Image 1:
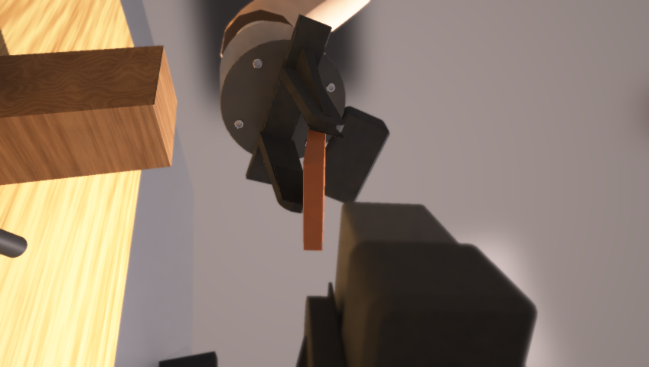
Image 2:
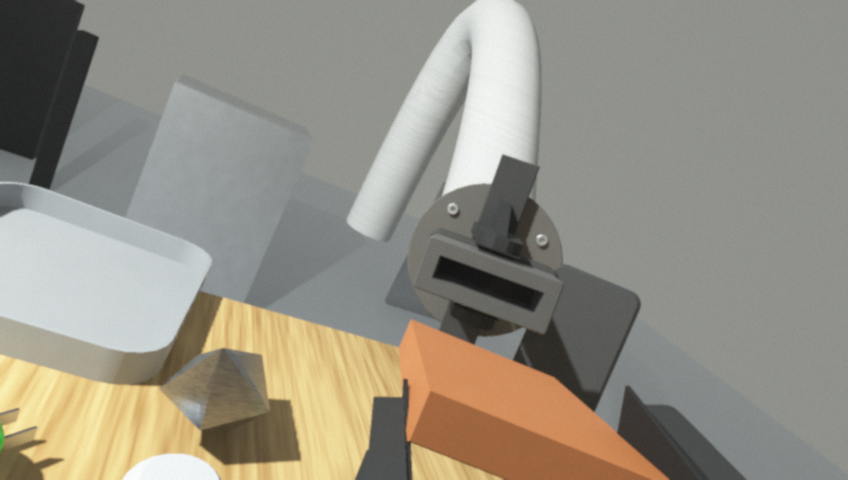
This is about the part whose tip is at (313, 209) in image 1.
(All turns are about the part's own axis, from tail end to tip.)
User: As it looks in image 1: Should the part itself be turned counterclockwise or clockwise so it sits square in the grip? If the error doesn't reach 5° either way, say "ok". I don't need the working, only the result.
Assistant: Clockwise
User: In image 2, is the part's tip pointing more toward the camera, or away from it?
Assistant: Away
